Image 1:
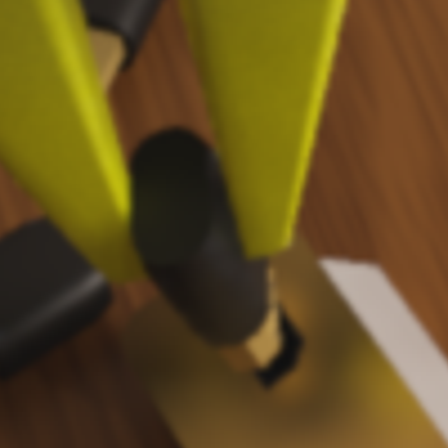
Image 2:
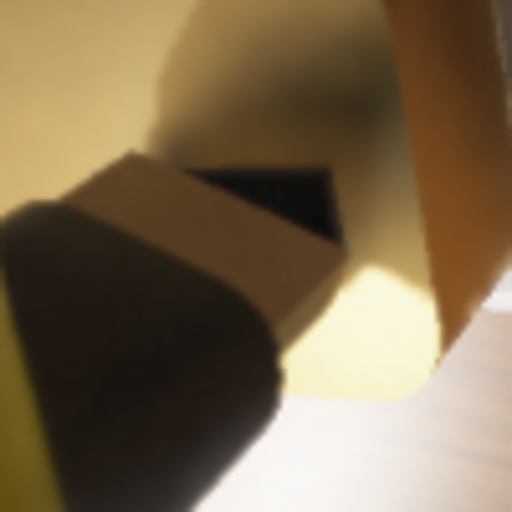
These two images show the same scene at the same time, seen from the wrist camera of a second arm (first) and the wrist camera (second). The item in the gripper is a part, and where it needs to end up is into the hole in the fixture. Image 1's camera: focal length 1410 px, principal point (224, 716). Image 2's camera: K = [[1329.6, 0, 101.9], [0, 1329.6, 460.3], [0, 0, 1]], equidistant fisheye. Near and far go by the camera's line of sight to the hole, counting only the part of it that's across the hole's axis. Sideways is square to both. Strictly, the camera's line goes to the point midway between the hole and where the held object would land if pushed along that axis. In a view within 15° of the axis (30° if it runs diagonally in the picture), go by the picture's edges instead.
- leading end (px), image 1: (254, 315)
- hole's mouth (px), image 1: (259, 326)
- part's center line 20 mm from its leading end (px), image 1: (216, 261)
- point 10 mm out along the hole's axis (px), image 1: (241, 301)
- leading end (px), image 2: (229, 241)
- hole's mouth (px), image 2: (218, 229)
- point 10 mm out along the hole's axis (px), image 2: (152, 283)
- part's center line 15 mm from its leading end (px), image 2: (126, 327)
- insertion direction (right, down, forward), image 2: [0.54, -0.51, 0.67]
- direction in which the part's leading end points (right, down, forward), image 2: [0.54, -0.51, 0.67]
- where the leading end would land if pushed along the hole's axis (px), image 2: (236, 234)
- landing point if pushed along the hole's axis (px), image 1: (256, 318)

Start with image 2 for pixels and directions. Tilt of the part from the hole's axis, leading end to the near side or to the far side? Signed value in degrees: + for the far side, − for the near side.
0

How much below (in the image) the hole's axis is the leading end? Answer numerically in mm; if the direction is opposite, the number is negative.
1

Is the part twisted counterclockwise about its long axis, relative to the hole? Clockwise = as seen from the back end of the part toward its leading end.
no

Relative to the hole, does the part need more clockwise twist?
No.

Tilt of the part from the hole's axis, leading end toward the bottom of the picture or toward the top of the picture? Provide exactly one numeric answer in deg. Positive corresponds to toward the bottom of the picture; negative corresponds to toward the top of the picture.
0
